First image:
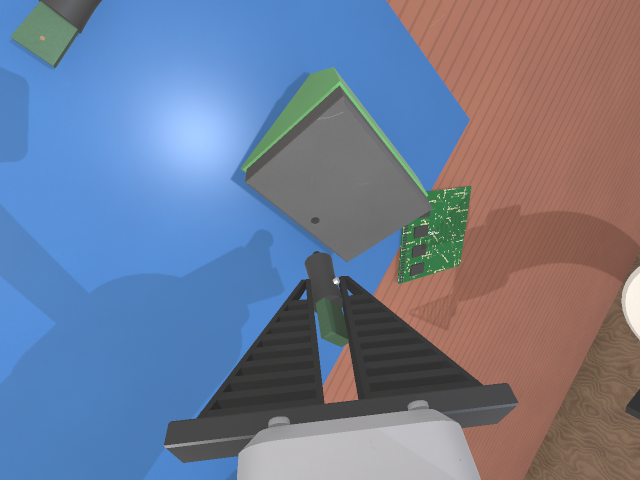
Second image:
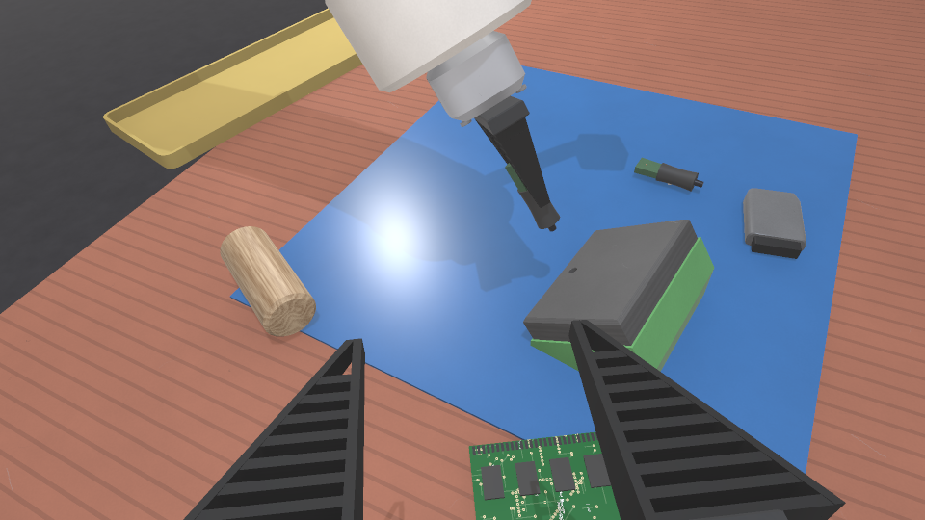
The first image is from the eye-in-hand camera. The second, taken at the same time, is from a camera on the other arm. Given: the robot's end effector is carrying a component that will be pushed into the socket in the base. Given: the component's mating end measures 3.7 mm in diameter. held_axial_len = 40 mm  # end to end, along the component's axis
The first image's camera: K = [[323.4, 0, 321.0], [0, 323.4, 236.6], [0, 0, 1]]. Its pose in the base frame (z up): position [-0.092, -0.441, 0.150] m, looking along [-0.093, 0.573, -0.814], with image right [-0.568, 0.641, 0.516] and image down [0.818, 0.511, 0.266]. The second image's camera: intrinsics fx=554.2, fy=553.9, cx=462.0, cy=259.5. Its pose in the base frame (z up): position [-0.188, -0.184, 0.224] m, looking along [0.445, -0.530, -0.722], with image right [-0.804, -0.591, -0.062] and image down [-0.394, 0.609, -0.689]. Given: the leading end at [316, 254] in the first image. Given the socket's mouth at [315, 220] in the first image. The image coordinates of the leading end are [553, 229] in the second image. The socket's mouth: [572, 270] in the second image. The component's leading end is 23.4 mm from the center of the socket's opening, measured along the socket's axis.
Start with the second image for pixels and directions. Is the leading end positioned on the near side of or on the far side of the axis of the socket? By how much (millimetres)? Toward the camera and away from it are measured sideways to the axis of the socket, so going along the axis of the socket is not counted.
1.7 mm to the far side
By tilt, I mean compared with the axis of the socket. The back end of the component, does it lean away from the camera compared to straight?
No
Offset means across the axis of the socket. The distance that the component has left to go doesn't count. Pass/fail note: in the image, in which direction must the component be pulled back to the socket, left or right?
Left
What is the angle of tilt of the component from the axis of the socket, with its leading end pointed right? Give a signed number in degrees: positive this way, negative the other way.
0
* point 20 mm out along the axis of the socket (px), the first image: [319, 250]
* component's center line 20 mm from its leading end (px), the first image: [325, 291]
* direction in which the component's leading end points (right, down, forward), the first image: [-0.18, -0.68, 0.71]
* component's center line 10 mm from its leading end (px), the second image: [544, 213]
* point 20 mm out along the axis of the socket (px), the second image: [554, 237]
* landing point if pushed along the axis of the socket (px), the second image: [574, 267]
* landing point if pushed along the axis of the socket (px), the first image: [311, 218]
